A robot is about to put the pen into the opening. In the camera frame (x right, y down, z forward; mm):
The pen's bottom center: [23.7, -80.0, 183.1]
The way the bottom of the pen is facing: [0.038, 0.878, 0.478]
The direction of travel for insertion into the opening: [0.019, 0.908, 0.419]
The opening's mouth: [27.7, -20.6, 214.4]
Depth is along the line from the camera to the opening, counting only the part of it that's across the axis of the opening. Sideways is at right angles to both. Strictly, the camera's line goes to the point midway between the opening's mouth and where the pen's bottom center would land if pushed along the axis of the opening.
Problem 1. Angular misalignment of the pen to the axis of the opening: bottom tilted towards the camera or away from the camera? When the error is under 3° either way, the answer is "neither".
Away
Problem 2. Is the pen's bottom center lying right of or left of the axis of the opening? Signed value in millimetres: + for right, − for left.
-2.3
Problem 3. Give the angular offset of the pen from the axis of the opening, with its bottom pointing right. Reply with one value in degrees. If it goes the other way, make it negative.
+0.6
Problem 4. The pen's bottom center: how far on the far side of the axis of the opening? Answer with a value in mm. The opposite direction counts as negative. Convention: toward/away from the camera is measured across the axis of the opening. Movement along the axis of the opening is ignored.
-3.8
